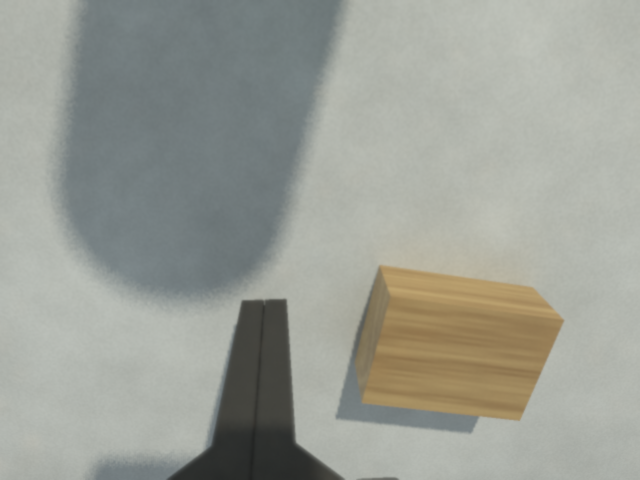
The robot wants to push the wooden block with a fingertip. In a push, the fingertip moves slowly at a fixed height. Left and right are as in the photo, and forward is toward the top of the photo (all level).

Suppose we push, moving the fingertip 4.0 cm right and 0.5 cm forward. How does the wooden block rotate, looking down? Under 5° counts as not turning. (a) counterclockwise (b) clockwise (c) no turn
b
